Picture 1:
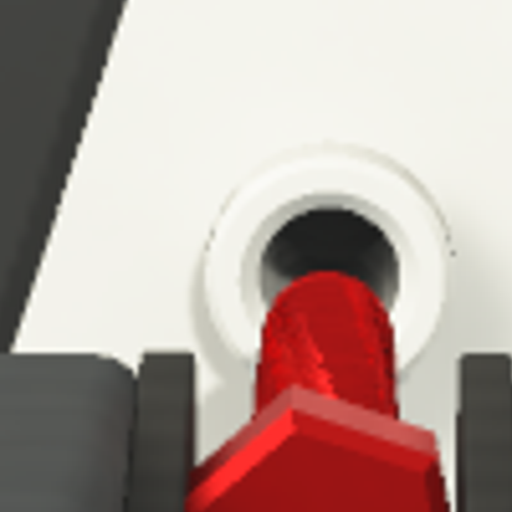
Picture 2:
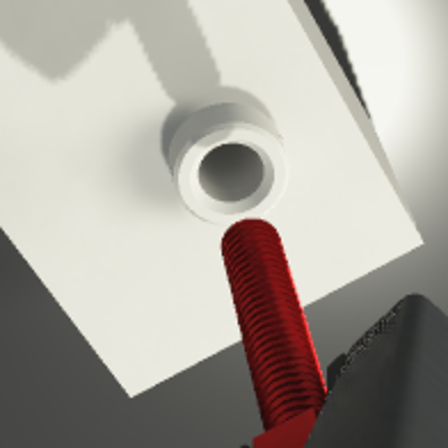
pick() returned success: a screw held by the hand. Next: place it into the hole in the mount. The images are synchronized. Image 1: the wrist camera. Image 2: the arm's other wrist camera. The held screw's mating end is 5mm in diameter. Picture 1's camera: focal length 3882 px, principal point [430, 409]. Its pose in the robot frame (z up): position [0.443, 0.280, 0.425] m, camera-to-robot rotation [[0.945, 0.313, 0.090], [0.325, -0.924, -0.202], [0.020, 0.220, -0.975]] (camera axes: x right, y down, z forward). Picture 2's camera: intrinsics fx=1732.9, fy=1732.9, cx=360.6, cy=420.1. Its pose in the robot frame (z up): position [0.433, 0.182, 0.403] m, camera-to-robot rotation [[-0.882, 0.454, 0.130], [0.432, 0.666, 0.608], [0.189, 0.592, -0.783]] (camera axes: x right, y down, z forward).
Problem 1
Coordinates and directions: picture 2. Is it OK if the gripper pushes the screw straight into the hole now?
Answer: Yes. It's lined up and straight, so push it straight in.
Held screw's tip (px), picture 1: [327, 335]
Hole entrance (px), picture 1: [329, 281]
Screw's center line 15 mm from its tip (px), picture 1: [325, 427]
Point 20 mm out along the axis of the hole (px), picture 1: [326, 388]
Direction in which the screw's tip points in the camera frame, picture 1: [-0.02, -0.22, 0.98]
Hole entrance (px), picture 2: [232, 177]
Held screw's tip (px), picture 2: [250, 243]
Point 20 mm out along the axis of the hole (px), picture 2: [267, 305]
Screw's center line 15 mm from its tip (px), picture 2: [278, 348]
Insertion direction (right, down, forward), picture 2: [-0.19, -0.59, 0.78]
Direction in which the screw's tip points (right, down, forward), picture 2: [-0.19, -0.59, 0.78]
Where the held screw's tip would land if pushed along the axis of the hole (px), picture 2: [232, 177]
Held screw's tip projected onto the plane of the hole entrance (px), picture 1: [329, 280]
